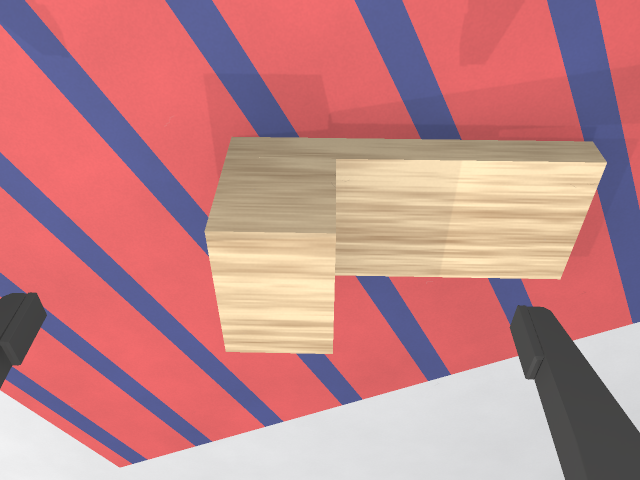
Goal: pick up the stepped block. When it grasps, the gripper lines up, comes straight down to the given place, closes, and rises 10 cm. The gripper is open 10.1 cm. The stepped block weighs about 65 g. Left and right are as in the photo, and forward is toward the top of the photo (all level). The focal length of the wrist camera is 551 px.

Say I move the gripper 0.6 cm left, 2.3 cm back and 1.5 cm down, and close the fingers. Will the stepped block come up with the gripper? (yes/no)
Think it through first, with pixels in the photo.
Open fingertips: (71, 320) and (454, 331)
Their height above the table: 5.2 cm
Way in: clear.
Between the pads: nothing. They close 0.7 cm short of it.
Answer: no
